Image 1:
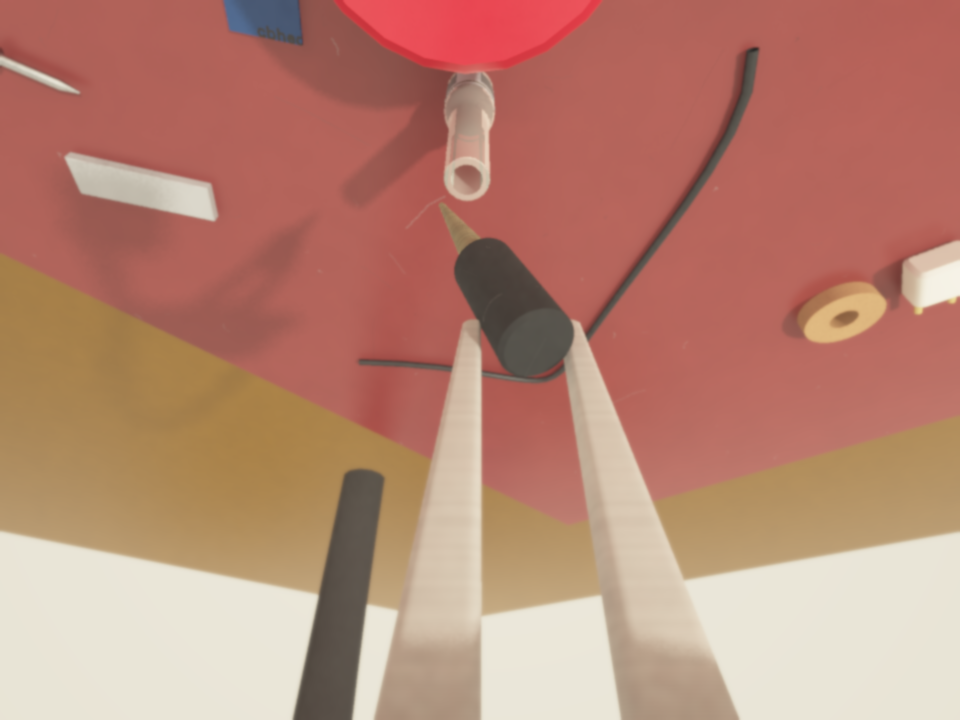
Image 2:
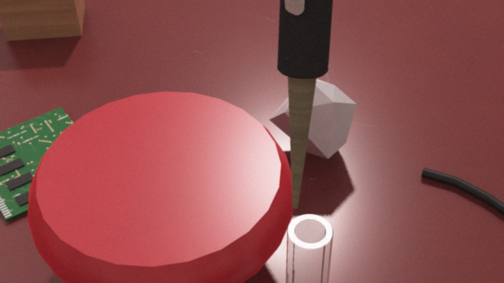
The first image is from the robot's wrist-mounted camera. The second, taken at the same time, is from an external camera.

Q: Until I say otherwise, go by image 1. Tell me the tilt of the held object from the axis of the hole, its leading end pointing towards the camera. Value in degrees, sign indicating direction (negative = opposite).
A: -14
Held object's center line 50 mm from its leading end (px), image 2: (302, 70)
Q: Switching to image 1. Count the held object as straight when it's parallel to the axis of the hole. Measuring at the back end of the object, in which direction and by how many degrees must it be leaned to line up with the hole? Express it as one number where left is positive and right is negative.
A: +15°
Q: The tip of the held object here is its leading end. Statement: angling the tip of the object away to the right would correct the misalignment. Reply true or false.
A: true
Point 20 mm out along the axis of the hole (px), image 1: (465, 209)
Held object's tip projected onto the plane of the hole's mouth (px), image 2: (293, 242)
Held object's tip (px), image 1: (441, 205)
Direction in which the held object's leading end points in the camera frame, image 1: [-0.29, -0.59, 0.76]
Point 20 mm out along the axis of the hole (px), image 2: (312, 194)
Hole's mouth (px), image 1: (466, 180)
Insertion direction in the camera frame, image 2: [0.01, 0.73, 0.69]
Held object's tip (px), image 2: (295, 207)
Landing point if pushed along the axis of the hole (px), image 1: (444, 177)
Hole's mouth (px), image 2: (310, 231)
